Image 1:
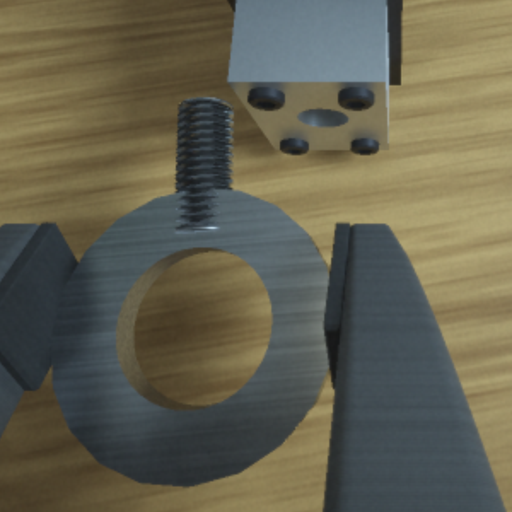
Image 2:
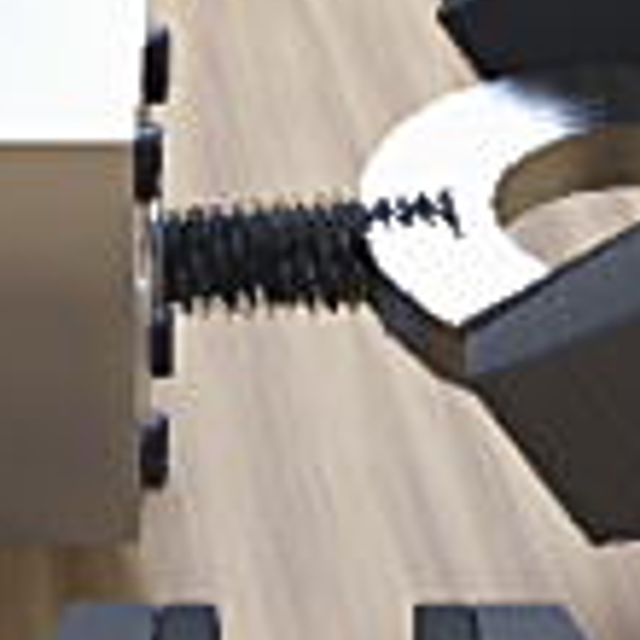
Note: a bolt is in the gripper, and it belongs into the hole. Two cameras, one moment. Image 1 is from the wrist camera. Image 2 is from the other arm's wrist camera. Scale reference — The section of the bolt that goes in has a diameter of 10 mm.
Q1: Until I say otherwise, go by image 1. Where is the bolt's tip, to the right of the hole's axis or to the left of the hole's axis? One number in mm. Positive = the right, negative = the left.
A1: -22

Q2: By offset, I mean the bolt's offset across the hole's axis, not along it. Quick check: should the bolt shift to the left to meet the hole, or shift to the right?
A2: It should shift to the right.

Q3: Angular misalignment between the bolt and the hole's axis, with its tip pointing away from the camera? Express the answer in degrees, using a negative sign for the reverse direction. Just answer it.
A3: 1

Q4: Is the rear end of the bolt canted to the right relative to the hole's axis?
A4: yes

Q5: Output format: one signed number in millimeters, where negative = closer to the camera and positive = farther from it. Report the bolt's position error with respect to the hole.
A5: -5

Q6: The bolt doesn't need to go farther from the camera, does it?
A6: Yes, it does.

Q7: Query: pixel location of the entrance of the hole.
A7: (323, 118)

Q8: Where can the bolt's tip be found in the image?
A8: (206, 106)

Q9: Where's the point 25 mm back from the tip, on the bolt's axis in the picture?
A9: (203, 242)

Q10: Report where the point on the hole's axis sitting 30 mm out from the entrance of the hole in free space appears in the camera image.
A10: (316, 269)

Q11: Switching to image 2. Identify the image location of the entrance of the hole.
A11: (144, 233)

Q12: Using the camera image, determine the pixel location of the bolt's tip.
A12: (151, 261)

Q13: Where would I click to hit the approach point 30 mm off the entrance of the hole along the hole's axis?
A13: (503, 235)

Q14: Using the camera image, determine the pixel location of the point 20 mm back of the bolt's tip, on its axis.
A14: (409, 249)

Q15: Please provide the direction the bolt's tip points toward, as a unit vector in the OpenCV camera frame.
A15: [-1.00, 0.04, -0.06]

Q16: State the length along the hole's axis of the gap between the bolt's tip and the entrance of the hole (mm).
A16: 2

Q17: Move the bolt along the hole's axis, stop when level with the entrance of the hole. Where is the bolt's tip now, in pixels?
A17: (130, 261)

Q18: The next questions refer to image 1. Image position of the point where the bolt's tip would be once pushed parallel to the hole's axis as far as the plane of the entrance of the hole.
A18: (207, 98)

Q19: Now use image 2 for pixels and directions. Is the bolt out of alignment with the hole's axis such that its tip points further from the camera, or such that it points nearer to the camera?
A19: nearer
